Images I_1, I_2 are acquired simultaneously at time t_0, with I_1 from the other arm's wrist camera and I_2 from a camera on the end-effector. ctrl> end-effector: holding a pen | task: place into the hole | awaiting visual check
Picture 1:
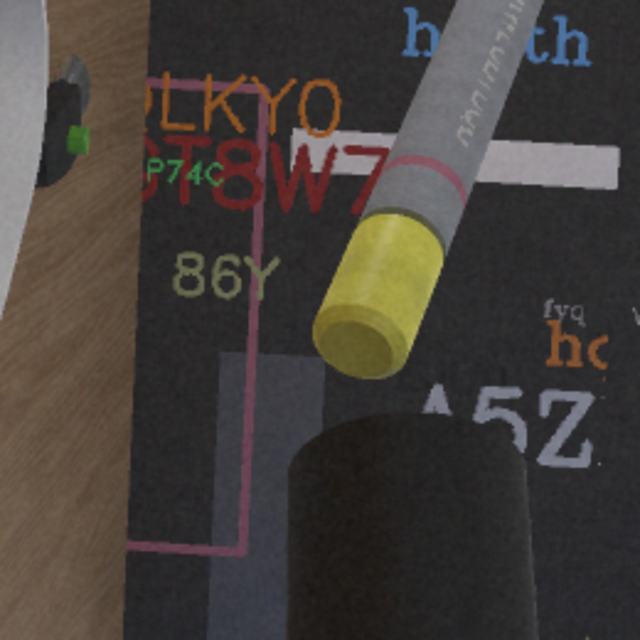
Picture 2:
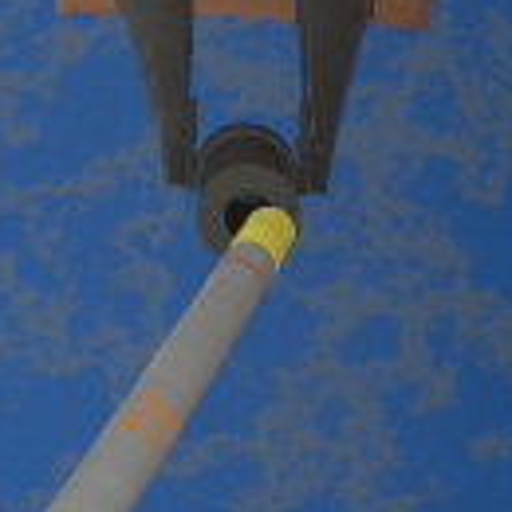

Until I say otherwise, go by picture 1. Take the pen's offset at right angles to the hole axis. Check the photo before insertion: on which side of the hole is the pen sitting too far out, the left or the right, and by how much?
The left, 3.8 mm
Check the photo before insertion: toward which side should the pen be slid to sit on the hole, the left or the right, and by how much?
The right, 3.8 mm
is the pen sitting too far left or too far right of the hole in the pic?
too far left
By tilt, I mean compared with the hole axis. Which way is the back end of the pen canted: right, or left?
It's canted right.
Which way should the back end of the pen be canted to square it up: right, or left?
It should be canted left.
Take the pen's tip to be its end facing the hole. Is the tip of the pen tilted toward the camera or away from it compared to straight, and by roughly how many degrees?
Toward the camera, 14°
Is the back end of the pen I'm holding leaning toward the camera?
No.
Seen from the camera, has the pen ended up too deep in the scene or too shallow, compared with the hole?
Too shallow
